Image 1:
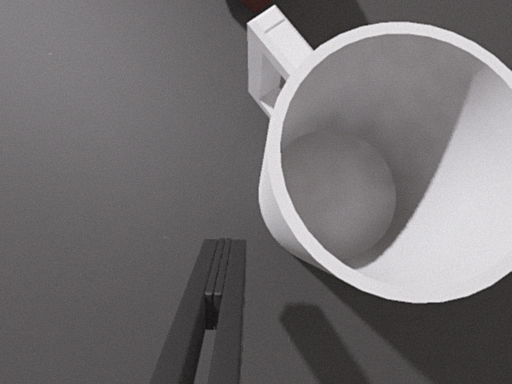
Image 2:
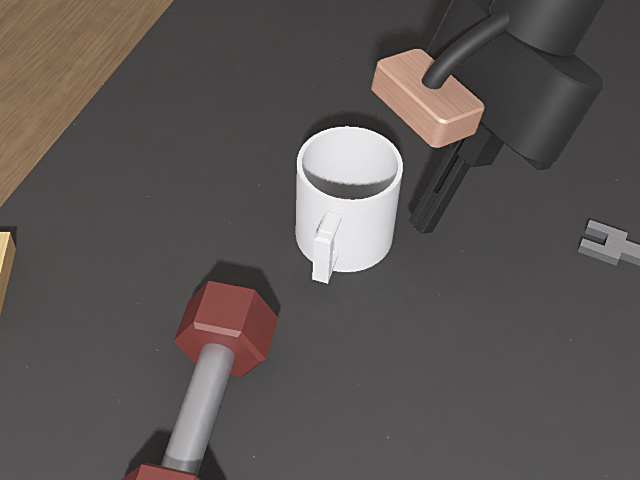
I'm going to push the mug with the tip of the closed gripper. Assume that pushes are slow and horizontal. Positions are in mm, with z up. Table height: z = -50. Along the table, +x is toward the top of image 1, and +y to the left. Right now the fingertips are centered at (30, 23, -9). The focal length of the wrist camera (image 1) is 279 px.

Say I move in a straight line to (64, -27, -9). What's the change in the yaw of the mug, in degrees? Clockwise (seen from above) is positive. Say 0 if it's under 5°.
0
